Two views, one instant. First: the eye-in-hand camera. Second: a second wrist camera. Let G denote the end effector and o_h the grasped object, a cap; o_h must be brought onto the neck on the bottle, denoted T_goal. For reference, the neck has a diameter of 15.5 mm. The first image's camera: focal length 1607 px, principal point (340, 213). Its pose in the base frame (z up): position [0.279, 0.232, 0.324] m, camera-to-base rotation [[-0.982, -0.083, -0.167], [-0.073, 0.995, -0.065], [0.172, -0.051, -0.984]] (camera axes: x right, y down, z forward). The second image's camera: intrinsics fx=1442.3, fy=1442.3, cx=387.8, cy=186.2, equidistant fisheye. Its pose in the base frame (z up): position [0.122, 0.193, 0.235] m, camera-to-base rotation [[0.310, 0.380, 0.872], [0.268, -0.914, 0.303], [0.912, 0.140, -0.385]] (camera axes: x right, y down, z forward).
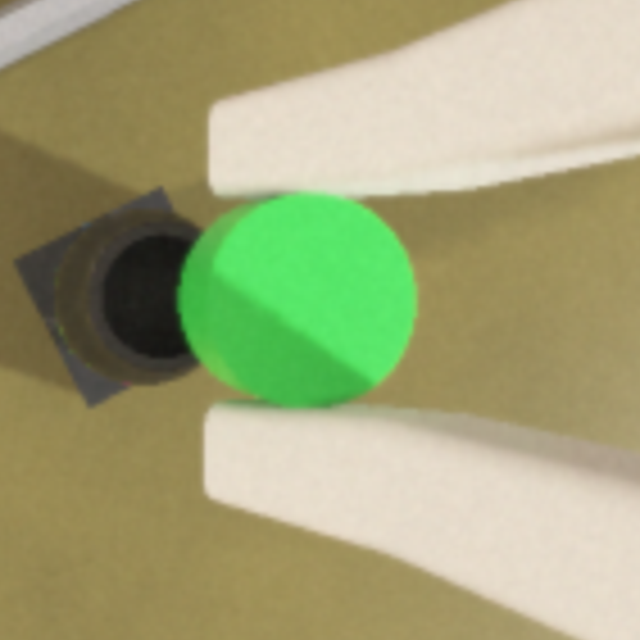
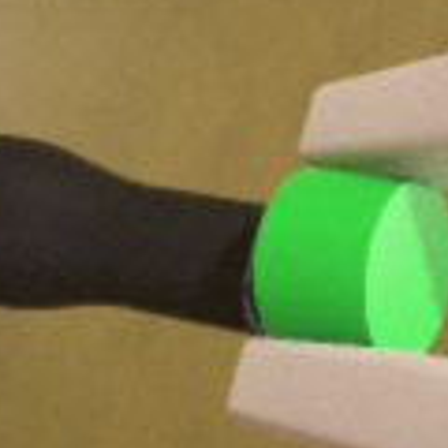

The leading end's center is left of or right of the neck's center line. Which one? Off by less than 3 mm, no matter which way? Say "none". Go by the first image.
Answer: Right
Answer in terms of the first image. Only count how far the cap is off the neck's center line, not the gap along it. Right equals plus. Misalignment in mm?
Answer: 10.6 mm
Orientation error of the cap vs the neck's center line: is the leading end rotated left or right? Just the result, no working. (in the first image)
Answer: Left
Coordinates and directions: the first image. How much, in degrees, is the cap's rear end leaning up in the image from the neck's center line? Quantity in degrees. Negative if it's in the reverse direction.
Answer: -1
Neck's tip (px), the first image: (164, 296)
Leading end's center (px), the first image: (277, 297)
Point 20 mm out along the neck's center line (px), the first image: (178, 296)
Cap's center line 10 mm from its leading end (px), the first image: (303, 300)
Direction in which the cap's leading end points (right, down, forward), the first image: [-0.28, 0.03, 0.96]
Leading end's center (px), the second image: (301, 258)
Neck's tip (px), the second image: (275, 272)
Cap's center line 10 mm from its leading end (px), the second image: (382, 269)
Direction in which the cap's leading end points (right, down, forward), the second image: [-0.88, -0.09, 0.47]
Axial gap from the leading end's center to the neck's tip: 8.0 mm
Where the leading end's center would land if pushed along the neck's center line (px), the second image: (237, 247)
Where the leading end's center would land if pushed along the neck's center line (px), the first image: (266, 297)
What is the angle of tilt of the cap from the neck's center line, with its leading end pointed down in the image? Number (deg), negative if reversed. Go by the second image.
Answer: 2
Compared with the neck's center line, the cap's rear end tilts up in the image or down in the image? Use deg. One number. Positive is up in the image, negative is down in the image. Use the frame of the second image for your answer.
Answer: 2
